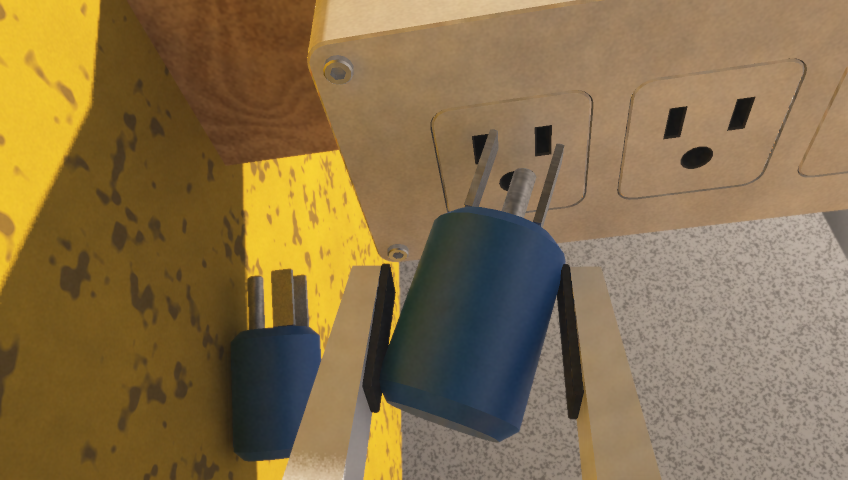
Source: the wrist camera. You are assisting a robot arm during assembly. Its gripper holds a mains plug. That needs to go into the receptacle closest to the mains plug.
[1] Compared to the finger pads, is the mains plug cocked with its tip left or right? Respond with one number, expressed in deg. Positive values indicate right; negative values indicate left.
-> 17

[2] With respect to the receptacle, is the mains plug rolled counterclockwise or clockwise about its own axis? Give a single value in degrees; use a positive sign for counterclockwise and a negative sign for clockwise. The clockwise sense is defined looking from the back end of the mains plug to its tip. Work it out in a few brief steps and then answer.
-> Across its tip, its midline runs from (492, 150) to (561, 166)
Matched to the receptacle, that would run from (492, 151) to (561, 164)
So it's rolled about 3° clockwise
Answer: -3

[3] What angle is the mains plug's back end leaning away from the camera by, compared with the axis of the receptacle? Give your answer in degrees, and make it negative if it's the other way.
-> 12

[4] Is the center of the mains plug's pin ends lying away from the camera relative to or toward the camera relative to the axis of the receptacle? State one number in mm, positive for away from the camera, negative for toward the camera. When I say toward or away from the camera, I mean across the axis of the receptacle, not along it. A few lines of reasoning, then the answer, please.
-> Tip at (526, 158), receptacle at (513, 162)
Gap along the axis ≈ 5.3 mm
Pushed straight in, it lands at (522, 140)
Its miss has a component of 20.4 px toward the camera
Scale that way ≈ 3.42 px/mm
Offset = 20.4 / 3.42 = 6.0 mm
Answer: -6.0

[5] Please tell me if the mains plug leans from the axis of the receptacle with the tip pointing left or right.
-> Right
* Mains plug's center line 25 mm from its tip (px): (490, 271)
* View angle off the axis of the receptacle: 46 degrees
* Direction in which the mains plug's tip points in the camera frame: [0.33, -0.89, 0.33]
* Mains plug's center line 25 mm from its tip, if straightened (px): (545, 259)
